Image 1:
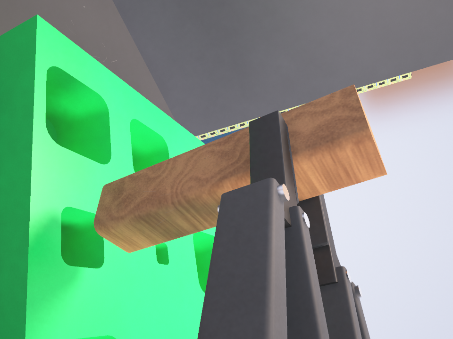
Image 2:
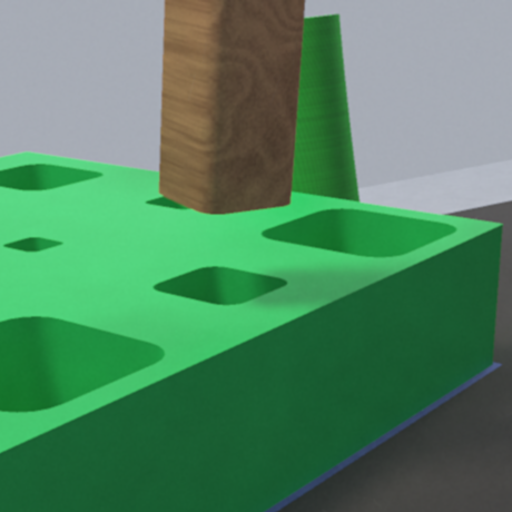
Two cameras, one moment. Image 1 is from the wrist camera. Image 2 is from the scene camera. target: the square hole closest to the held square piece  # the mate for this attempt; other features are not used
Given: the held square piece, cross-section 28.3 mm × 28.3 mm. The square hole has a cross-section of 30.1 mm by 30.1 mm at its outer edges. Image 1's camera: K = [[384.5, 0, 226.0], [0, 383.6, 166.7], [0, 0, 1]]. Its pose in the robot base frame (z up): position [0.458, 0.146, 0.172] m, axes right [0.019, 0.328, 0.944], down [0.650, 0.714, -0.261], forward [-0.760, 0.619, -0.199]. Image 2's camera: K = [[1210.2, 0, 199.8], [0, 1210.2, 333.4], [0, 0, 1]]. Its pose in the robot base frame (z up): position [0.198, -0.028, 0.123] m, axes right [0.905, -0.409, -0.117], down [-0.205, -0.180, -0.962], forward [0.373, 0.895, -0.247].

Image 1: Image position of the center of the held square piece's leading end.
[119, 218]
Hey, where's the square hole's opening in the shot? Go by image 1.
[83, 238]
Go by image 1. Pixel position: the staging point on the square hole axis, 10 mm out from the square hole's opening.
[99, 233]
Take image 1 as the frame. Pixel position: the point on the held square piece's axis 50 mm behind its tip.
[206, 187]
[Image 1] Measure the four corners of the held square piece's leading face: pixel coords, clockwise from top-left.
[104, 179], [141, 208], [133, 256], [91, 230]
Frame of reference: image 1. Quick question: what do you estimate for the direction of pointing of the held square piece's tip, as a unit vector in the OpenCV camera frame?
[-0.87, 0.32, 0.38]
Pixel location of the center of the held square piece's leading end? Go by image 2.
[224, 197]
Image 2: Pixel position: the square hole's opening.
[220, 284]
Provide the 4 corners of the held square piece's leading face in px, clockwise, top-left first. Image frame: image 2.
[151, 190], [238, 179], [298, 204], [208, 216]
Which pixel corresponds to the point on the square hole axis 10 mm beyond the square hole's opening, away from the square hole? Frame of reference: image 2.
[220, 249]
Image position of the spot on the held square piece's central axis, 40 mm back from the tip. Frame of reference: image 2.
[232, 43]
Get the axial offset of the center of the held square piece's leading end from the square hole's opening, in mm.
25.5 mm
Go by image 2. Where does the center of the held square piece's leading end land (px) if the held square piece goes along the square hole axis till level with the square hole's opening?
[224, 289]
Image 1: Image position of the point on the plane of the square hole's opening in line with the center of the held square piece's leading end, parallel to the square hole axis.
[78, 231]
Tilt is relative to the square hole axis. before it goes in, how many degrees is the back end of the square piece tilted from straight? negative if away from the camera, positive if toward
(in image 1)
+4°
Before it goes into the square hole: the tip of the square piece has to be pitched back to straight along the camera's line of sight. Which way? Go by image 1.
Toward the lens
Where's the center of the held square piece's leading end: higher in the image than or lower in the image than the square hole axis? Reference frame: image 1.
higher
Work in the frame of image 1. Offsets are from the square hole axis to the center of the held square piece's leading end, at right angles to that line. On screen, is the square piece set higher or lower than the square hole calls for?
higher
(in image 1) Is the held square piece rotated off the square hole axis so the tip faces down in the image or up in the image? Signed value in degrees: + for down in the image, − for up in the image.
1
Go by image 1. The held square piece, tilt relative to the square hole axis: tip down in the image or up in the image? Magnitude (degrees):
down, 1°
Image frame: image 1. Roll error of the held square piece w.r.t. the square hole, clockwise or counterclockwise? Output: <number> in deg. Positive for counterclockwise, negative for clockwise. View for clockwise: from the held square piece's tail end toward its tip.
-19
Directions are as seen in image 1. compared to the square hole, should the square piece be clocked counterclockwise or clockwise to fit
counterclockwise
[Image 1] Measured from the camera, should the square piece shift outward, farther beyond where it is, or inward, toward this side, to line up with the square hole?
Outward
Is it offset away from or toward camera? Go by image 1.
Toward
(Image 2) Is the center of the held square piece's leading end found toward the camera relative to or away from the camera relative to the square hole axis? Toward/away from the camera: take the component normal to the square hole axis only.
toward
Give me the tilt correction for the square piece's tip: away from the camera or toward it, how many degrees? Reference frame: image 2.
Toward the camera, 2°
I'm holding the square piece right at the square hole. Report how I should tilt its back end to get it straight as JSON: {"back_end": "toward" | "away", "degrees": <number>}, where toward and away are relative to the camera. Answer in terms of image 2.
{"back_end": "away", "degrees": 2}
